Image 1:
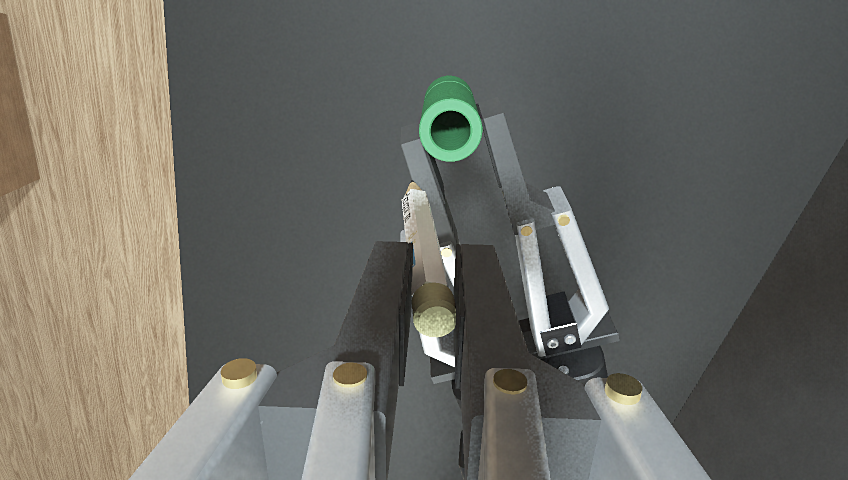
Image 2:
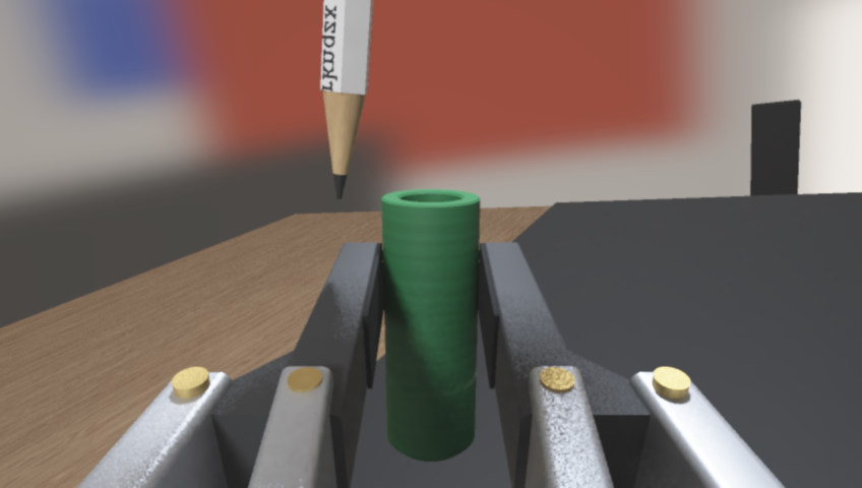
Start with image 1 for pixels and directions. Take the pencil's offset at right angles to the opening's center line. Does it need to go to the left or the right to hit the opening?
right

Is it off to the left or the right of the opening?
left

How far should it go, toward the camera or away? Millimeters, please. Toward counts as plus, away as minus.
+18.1 mm

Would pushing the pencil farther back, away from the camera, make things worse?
Yes

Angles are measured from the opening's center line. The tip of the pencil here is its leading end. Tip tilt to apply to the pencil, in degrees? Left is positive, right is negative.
-6.3°

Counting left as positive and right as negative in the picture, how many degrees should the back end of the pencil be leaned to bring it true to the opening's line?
6.3°

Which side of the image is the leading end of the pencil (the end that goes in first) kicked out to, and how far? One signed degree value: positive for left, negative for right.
6.3°
